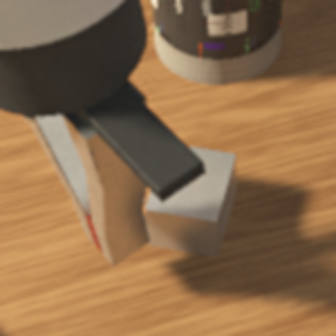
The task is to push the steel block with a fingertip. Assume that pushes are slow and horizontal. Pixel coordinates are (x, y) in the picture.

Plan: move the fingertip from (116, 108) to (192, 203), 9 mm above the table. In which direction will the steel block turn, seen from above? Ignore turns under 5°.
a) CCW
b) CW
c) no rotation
b
